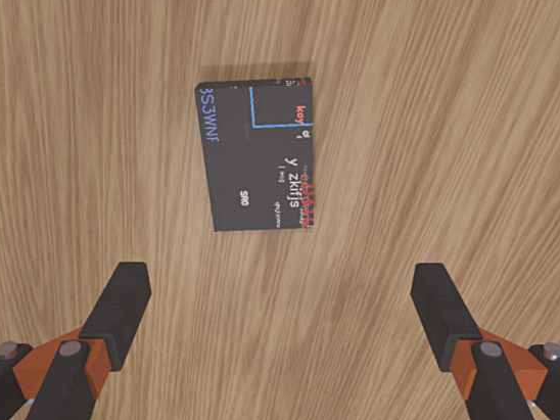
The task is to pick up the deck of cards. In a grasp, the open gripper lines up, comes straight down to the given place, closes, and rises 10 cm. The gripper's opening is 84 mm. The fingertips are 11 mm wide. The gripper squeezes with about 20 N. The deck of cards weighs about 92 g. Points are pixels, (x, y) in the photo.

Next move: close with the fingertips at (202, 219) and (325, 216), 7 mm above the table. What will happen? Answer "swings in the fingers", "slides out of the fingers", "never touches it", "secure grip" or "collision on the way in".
secure grip
